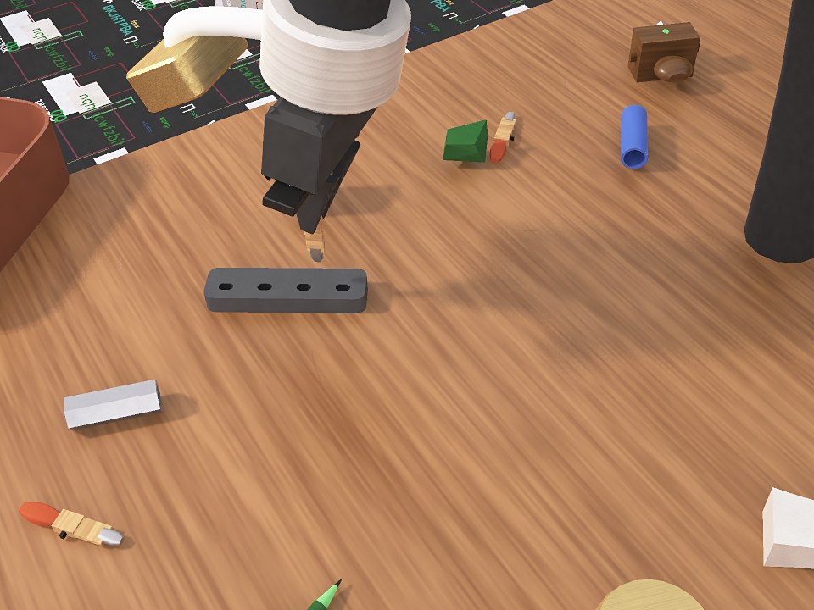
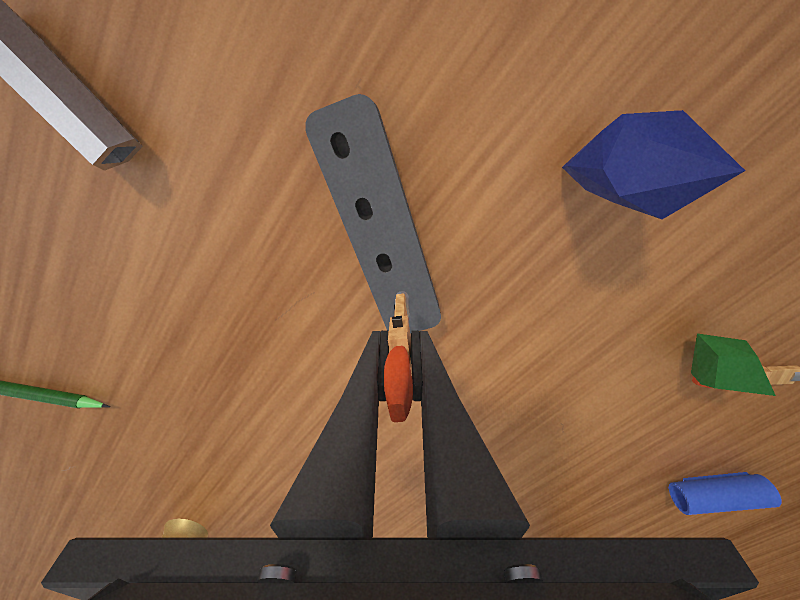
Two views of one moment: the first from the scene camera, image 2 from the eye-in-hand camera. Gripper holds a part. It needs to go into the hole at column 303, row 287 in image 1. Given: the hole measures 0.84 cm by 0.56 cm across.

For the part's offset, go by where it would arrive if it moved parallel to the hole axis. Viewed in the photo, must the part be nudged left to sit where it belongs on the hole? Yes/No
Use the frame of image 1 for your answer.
Yes

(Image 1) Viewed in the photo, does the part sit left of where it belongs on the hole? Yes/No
No

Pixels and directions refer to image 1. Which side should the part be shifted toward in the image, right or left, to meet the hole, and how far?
Left, 10 mm

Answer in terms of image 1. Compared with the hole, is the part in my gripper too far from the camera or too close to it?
It's too far from the camera.

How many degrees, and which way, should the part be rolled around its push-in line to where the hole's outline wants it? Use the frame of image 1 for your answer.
10° counterclockwise.

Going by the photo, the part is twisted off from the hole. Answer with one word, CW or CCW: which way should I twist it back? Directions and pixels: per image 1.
CCW

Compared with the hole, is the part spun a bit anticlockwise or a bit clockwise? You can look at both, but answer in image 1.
clockwise

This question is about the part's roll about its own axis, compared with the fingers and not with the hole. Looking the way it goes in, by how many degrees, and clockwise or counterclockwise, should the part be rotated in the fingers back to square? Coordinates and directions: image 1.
It should be rotated 8° clockwise back to square.
